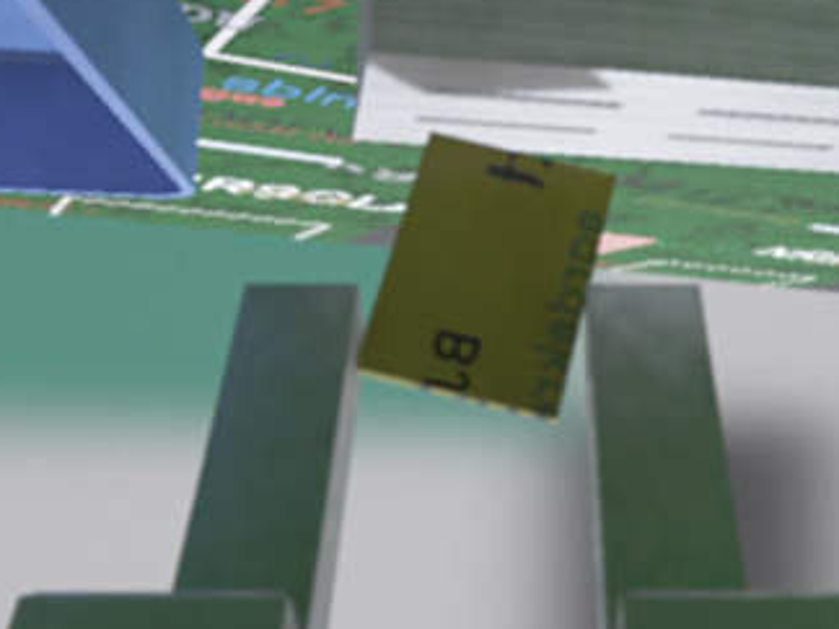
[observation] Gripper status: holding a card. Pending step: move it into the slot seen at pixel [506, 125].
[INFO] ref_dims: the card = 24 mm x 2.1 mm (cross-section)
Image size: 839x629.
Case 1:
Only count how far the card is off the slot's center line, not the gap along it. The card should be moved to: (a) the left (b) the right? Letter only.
a
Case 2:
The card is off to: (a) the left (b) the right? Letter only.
b
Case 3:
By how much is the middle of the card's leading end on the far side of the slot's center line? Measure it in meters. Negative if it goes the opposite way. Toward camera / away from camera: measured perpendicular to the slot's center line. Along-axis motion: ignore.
-0.014
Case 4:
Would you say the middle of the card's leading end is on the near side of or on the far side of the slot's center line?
near side
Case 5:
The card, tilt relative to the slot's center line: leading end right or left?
right
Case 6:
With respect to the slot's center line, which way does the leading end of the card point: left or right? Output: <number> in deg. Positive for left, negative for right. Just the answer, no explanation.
-13
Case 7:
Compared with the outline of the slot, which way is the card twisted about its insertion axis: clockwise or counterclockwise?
It's twisted counterclockwise.
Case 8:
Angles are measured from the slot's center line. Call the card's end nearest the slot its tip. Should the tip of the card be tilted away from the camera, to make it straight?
No
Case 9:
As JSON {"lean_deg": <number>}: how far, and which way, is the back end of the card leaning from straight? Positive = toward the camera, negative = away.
{"lean_deg": 15}
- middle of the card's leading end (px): [523, 155]
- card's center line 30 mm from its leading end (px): [459, 379]
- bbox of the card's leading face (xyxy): [430, 129, 617, 181]
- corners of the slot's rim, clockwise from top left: [418, 117], [595, 129], [590, 134], [417, 121]
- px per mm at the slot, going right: 7.3
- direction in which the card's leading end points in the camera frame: [0.24, -0.89, 0.39]
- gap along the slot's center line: 0.007 m
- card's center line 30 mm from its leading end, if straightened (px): [517, 397]
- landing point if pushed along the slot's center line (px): [524, 98]
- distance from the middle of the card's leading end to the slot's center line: 0.014 m
